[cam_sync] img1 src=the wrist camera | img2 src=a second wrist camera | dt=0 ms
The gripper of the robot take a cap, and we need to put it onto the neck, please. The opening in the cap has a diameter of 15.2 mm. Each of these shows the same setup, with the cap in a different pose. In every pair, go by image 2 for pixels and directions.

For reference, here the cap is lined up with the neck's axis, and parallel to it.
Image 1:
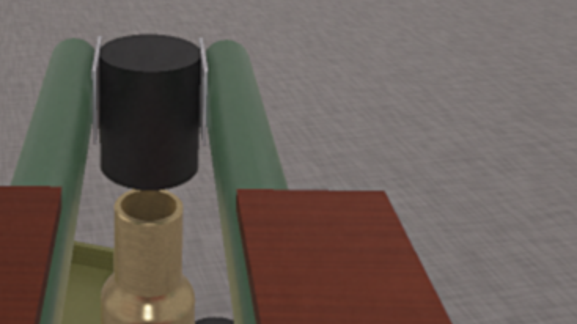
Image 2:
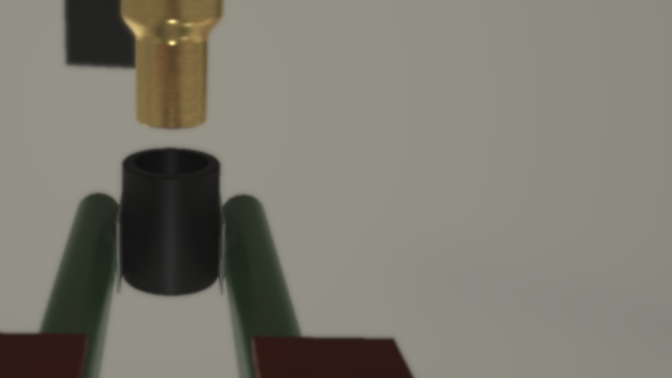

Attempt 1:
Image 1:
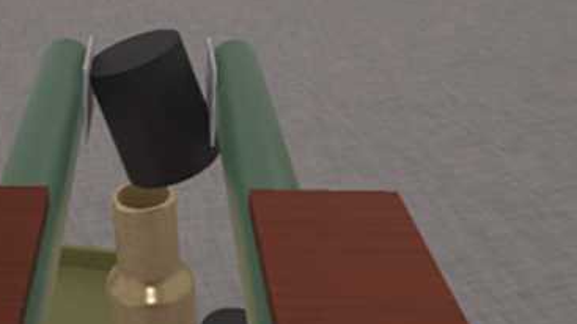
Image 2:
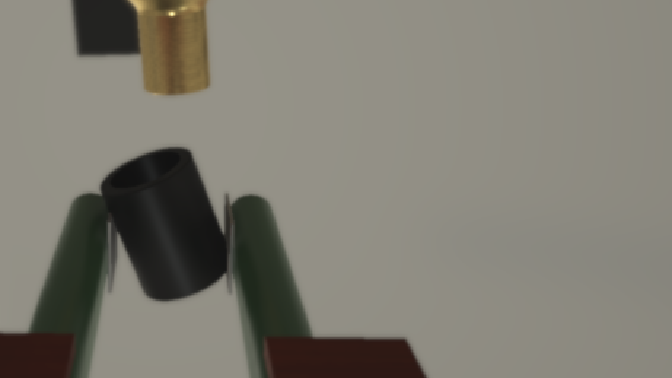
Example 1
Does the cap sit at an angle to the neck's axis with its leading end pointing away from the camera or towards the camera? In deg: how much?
1° towards
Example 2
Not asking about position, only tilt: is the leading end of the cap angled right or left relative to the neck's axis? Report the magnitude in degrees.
16° left
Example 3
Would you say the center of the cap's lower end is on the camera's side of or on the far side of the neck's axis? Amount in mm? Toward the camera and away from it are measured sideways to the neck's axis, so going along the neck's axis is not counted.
11.6 mm to the camera's side
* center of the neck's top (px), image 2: (177, 87)
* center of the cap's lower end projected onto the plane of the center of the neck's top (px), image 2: (139, 104)
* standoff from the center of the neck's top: 13.7 mm

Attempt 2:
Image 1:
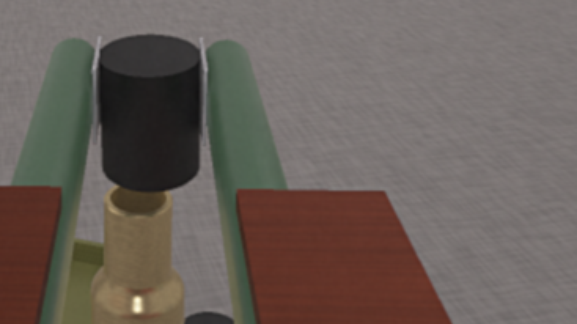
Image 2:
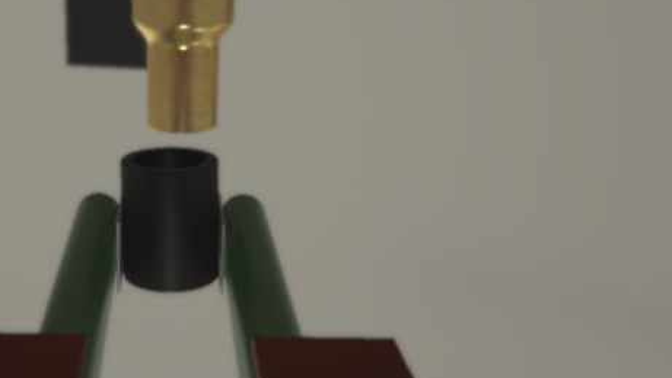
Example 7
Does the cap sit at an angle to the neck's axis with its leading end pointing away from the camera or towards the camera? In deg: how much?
3° away
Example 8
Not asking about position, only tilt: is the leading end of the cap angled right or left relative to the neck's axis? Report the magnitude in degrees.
1° left
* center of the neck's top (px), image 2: (182, 123)
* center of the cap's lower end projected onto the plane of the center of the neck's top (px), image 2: (169, 123)
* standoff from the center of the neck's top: 7.3 mm

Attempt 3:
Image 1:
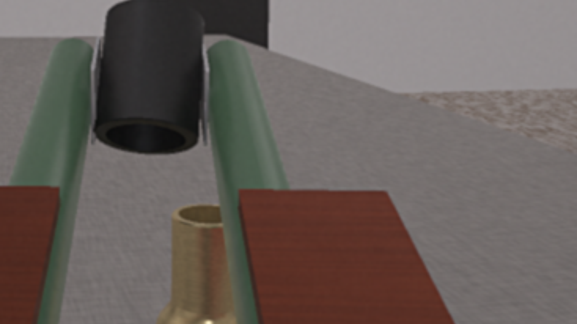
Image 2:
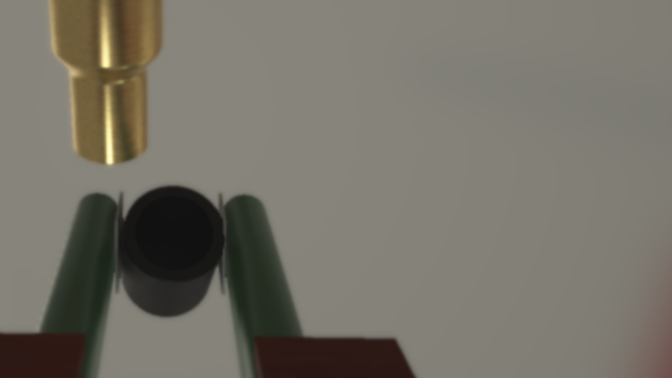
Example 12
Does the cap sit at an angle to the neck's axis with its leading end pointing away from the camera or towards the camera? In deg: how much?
32° towards
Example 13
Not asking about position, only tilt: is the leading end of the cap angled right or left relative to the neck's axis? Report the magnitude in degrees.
2° right
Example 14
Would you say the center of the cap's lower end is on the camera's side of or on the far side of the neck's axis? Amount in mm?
6.5 mm to the camera's side
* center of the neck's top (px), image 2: (110, 144)
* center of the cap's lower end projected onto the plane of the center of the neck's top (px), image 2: (174, 162)
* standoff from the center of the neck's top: 15.9 mm

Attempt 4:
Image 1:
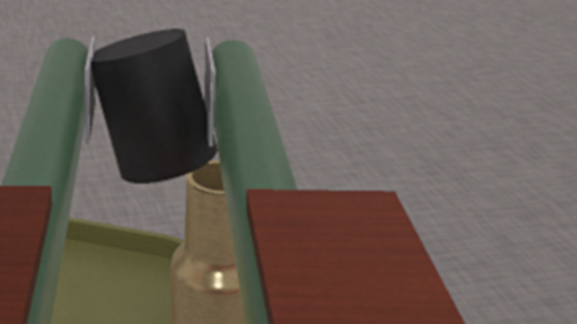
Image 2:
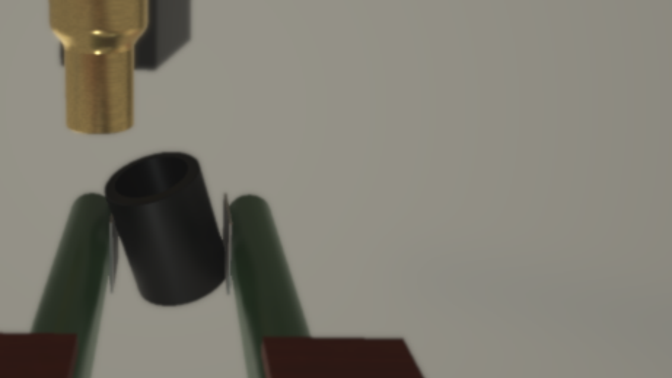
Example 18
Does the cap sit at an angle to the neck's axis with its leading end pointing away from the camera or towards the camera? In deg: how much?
9° towards
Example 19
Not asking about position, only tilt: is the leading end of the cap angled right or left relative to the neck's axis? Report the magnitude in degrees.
16° left
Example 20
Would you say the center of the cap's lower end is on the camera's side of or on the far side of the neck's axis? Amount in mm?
9.7 mm to the camera's side
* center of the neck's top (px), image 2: (100, 125)
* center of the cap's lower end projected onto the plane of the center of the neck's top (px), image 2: (151, 138)
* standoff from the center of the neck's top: 7.9 mm

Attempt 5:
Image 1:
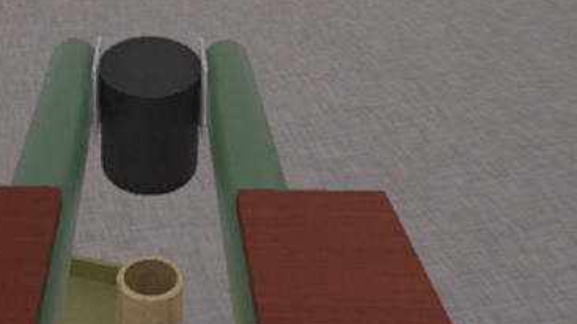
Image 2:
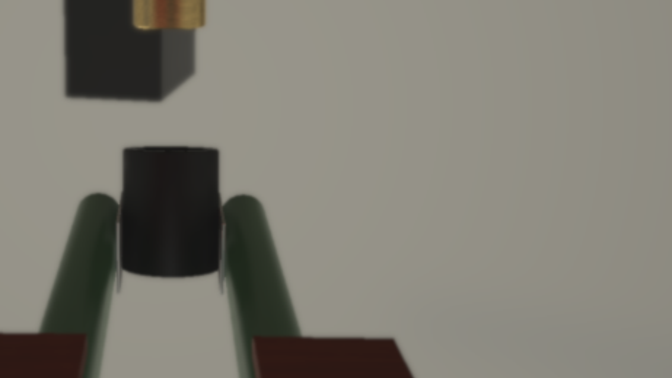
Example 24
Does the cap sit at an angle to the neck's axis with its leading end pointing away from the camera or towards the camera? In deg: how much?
11° away
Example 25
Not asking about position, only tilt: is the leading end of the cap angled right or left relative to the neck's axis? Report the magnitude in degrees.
0°
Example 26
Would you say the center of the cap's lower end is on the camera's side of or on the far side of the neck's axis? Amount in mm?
3.5 mm to the far side
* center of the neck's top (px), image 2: (169, 26)
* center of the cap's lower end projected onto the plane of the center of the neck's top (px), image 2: (172, 24)
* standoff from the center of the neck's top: 25.6 mm
